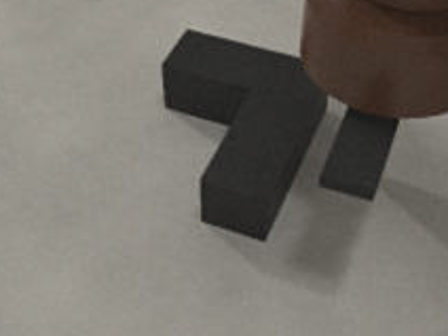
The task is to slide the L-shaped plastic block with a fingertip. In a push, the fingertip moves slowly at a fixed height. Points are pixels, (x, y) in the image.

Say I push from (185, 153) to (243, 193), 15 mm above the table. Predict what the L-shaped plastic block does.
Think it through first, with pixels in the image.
In the image, it goes mostly right.
The center of mass is at (251, 119).
The push's line passes below the center of mass.
Pushing right, below the center of mass, turns it counterclockwise.
Answer: It slides, and turns counterclockwise by about 20° (seen from above).
